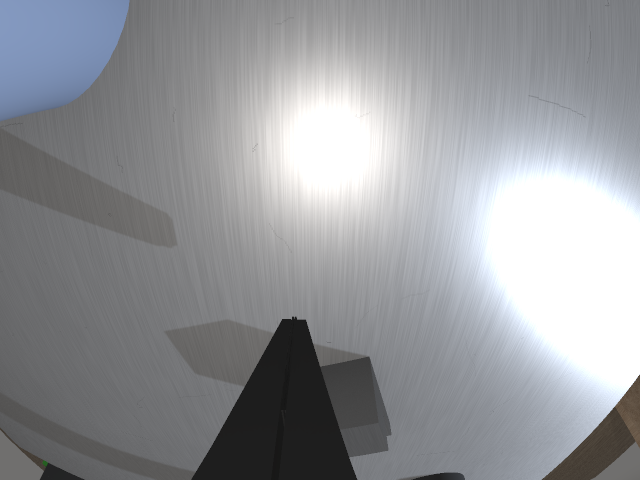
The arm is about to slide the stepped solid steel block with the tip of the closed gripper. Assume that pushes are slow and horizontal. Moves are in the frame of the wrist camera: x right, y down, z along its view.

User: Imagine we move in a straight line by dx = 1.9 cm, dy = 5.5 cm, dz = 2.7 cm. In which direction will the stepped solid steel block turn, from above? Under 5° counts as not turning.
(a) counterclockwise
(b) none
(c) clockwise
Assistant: b
